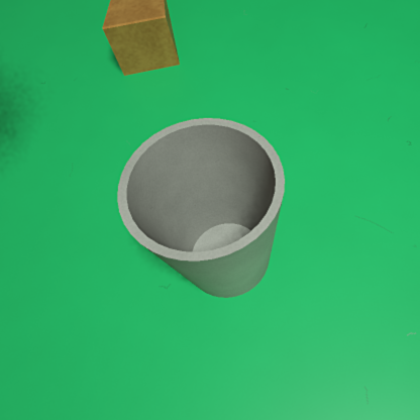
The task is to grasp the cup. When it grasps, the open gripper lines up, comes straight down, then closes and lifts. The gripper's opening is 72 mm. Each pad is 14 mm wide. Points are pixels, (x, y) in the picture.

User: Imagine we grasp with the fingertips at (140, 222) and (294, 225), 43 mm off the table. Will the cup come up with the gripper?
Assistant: Yes
